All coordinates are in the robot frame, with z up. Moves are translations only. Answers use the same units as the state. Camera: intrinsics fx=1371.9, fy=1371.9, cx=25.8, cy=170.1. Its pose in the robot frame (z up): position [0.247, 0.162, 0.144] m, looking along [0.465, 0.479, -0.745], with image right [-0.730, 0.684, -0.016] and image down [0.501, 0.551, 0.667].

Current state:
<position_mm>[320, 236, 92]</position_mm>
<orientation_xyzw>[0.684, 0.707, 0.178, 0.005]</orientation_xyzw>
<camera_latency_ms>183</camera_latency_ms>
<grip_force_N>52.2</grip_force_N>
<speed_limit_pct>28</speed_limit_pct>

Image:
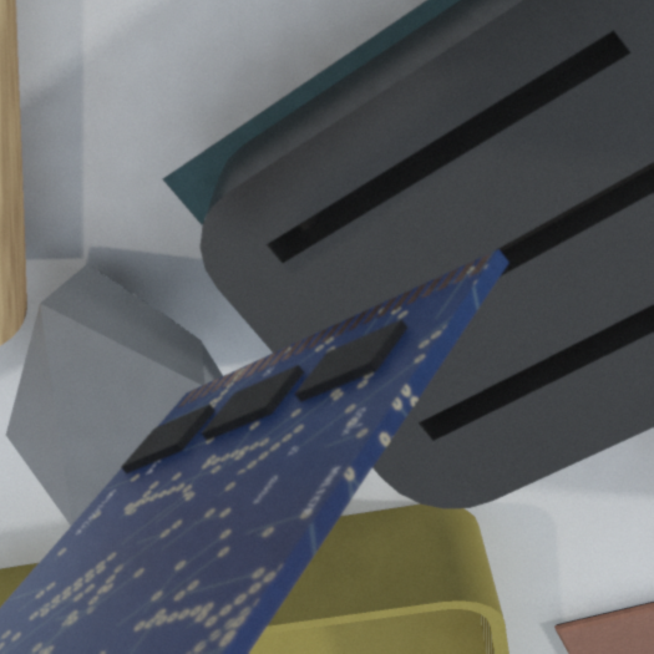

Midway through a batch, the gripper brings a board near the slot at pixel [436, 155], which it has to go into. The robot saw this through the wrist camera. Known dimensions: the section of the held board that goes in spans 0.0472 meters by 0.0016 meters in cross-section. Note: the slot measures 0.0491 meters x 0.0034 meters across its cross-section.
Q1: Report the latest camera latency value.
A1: 183 ms
